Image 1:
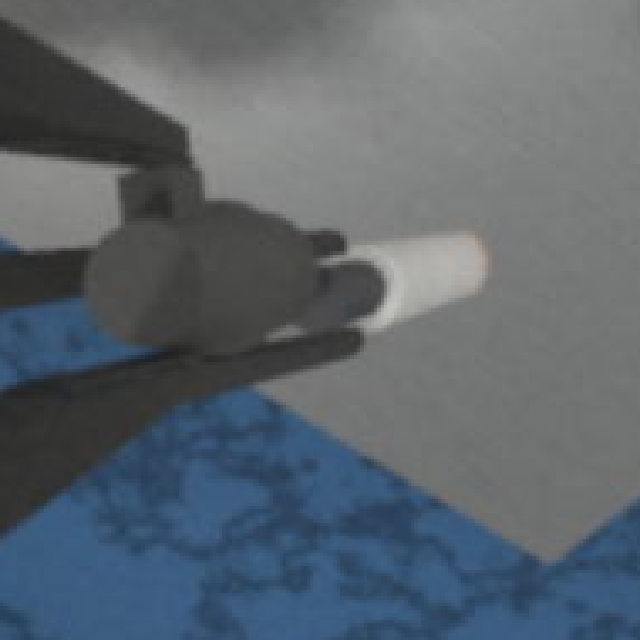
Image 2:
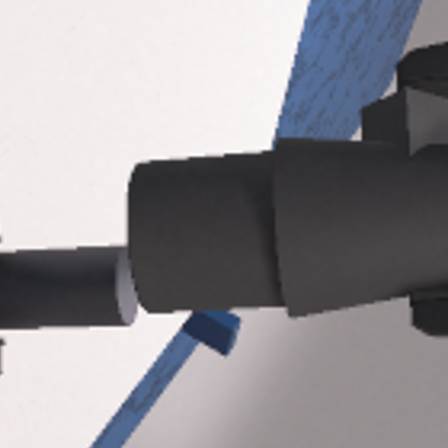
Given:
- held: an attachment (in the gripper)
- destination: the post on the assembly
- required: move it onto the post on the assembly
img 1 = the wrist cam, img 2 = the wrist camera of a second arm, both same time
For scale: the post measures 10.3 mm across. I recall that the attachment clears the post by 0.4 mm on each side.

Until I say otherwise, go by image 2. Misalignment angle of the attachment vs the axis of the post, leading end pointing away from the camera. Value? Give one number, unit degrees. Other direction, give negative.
-2
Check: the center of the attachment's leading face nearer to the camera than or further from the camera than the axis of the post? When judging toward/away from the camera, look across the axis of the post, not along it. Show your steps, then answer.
Image 2: leading end at (144, 238), post at (128, 285)
Image 1: leading end at (260, 272), post at (313, 300)
Let g be the gap along the axis, d the offset away from image 2's camera, and s the offset downward in image 2
s ≈ -5.7 mm
In image 2 it looks 2.2 mm out along the axis: 0.96 g + 0.28 d + 0.01 s = 2.2
In image 1 it looks 6.7 mm out along the axis: 0.33 g - 0.94 d + 0.05 s = 6.7
Solving: g = 4.1 mm, d = -6.0 mm
Final answer: nearer
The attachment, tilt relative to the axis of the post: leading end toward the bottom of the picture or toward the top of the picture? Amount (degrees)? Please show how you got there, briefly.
Leading end at (144, 238)
30 mm back along its center line: (397, 220)
If it were straight, that would be at (397, 224)
The difference has a component of 4.8 px toward the top of the picture
At about 8.72 px/mm, that's 4.8 / 8.72 = 0.6 mm
Its rear end leans asin(0.6 / 30) = 1° that way, so its leading end points toward the bottom of the picture
Final answer: down, 1°
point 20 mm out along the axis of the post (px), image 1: (266, 312)
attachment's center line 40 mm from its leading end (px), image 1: (147, 284)
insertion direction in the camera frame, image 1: [0.26, -0.05, 0.96]
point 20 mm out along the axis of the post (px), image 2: (284, 278)
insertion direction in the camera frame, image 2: [-0.97, 0.04, 0.26]
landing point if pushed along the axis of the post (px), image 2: (112, 239)
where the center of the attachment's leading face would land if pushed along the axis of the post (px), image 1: (270, 271)
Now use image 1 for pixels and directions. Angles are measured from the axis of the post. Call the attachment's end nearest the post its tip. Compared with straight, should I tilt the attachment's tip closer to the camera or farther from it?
Closer to the camera.
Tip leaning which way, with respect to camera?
Away from the camera.
